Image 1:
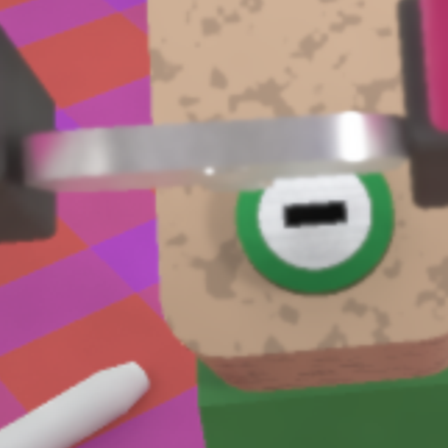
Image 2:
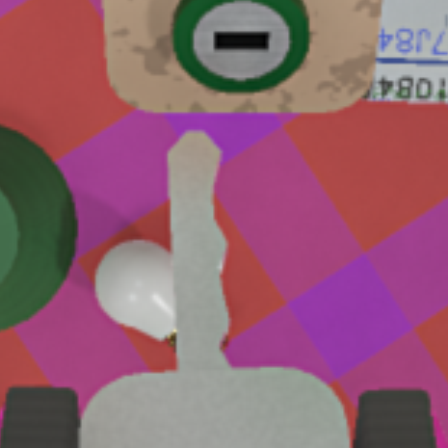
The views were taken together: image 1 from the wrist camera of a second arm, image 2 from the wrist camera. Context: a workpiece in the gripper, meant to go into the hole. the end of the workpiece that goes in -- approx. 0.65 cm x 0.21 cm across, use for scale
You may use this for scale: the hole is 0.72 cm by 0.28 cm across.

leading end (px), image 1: [245, 180]
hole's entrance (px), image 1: [315, 214]
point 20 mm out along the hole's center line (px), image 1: [303, 174]
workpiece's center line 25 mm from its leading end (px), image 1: [235, 168]
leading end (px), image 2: [194, 137]
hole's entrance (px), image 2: [241, 40]
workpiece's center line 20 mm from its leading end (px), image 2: [203, 283]
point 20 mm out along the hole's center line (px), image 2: [245, 143]
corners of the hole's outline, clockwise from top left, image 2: [213, 32], [269, 32], [269, 49], [213, 49]
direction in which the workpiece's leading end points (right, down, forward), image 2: [-0.07, -0.78, 0.63]
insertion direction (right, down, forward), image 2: [-0.02, -0.65, 0.76]
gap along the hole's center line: 18.9 mm
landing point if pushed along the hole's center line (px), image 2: [195, 40]
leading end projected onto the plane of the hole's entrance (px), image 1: [262, 217]

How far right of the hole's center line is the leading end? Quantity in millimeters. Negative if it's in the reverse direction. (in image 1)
-5.9

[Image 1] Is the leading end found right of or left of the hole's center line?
left

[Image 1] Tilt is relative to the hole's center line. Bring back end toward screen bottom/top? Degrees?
Toward screen top, 10°

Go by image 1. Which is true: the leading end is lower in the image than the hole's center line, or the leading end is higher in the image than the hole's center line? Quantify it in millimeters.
0.5 mm lower

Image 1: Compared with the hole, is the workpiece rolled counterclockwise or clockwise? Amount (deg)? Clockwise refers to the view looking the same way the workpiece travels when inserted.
0°

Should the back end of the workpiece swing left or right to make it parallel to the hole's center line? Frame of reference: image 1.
left

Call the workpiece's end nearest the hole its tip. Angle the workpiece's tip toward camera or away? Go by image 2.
away

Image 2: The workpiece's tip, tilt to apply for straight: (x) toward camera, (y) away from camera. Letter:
y

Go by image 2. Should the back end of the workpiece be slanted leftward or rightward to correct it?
It should be slanted leftward.

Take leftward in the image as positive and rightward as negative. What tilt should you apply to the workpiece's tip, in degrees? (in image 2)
-3°
